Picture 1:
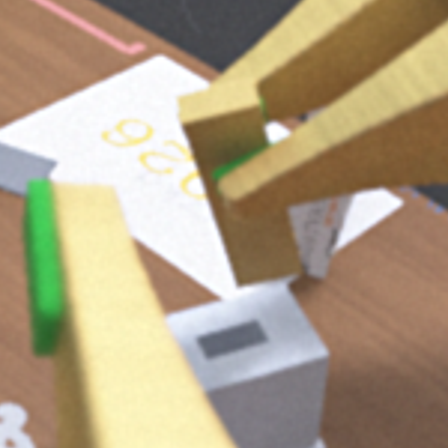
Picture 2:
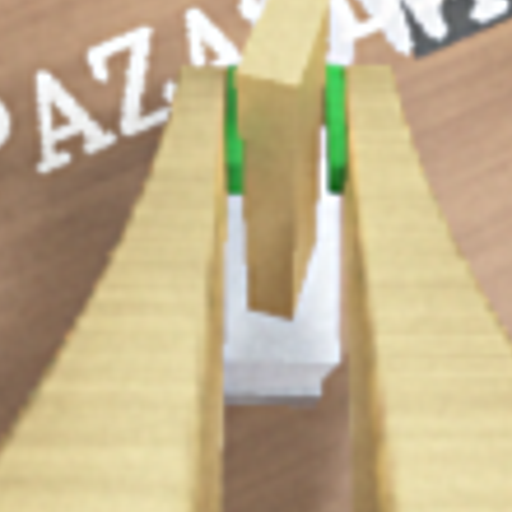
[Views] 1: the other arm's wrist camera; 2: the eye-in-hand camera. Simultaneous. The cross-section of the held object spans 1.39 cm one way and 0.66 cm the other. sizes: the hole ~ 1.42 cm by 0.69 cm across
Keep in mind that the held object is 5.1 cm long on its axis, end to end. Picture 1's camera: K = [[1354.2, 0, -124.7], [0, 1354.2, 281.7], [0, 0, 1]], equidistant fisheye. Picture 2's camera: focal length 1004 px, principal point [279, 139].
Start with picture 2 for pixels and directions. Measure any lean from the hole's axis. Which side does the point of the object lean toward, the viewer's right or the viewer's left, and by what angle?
The viewer's right, 6°

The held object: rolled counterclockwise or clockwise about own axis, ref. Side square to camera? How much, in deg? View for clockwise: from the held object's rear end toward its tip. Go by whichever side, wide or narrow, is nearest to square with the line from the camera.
15° clockwise

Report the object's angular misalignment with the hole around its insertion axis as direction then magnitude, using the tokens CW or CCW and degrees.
CW 16

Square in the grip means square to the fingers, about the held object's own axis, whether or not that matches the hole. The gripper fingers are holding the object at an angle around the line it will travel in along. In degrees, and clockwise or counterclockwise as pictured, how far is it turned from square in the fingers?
16 degrees, clockwise

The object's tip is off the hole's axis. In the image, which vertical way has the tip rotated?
Down

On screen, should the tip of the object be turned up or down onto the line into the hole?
up

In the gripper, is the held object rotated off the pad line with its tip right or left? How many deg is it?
0°

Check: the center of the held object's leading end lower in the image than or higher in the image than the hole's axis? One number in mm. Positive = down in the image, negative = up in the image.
7
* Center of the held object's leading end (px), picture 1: [267, 268]
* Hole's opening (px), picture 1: [232, 339]
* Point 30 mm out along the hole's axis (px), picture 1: [237, 230]
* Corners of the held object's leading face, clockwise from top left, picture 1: [231, 262], [298, 247], [304, 273], [236, 289]
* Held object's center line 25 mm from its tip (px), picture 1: [245, 192]
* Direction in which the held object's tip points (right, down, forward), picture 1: [0.39, 0.55, 0.74]
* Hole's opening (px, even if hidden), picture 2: [271, 256]
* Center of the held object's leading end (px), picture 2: [283, 274]
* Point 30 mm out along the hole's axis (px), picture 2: [292, 201]
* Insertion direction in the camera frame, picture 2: [-0.10, 0.36, 0.93]
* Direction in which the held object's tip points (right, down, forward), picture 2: [0.00, 0.61, 0.79]
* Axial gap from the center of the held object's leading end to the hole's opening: 17 mm
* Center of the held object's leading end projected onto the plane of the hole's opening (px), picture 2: [272, 299]
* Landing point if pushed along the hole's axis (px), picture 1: [263, 329]

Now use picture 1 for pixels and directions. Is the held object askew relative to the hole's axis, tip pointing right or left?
Right

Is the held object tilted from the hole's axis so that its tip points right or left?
Right
